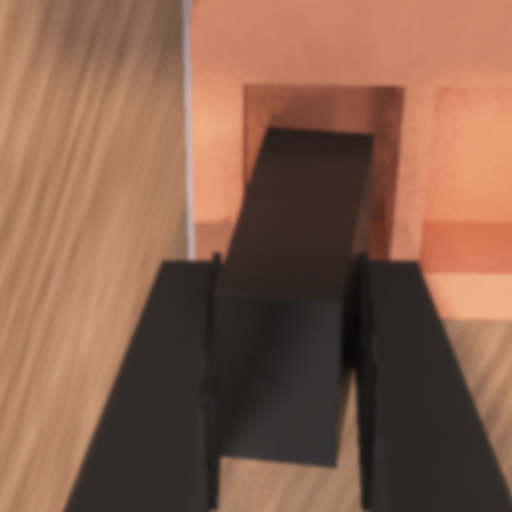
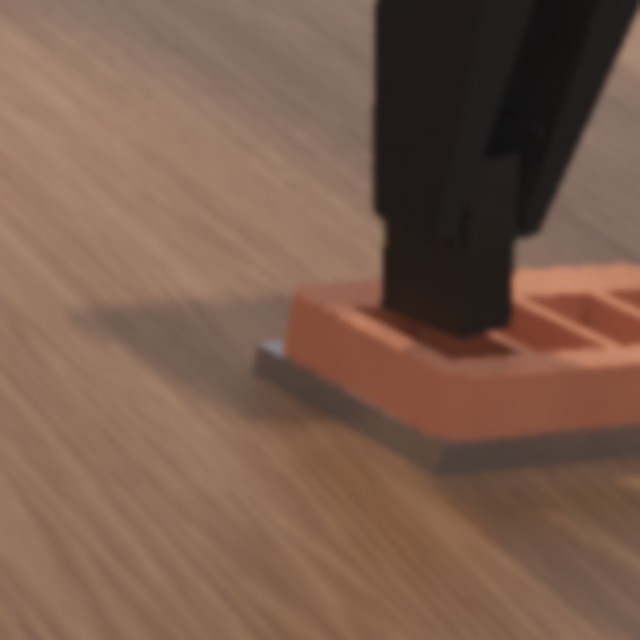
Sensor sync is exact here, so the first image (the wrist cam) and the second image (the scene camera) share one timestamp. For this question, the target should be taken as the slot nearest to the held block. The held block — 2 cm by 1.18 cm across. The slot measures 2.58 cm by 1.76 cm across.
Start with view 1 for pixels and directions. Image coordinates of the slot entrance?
(319, 182)

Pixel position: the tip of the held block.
(319, 207)

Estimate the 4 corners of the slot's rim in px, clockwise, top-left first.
(242, 83), (405, 86), (389, 272), (241, 269)

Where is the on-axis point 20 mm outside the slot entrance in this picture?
(322, 295)

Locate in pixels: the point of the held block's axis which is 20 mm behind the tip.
(294, 311)

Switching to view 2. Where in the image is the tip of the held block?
(445, 317)

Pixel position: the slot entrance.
(436, 330)

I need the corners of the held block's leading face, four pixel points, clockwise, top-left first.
(380, 308), (429, 295), (511, 326), (462, 340)

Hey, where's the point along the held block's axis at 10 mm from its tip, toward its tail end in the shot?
(447, 263)

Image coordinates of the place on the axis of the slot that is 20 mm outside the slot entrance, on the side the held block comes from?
(459, 223)

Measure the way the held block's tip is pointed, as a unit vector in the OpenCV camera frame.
[0.02, 0.97, 0.25]

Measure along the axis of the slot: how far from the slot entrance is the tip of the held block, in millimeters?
3 mm

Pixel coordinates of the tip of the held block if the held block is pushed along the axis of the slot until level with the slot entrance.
(441, 333)

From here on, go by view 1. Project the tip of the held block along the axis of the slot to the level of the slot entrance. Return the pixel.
(318, 192)

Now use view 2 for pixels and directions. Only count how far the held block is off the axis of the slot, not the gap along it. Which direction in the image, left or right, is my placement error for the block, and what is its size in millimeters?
Right, 1 mm

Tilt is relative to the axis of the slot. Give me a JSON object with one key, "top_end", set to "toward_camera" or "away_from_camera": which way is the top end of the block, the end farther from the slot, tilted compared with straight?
{"top_end": "toward_camera"}

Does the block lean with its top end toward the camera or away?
toward

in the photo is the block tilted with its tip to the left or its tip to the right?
right

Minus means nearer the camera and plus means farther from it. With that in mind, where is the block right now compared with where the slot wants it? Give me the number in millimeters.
-1 mm

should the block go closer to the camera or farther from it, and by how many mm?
farther from the camera, 1 mm
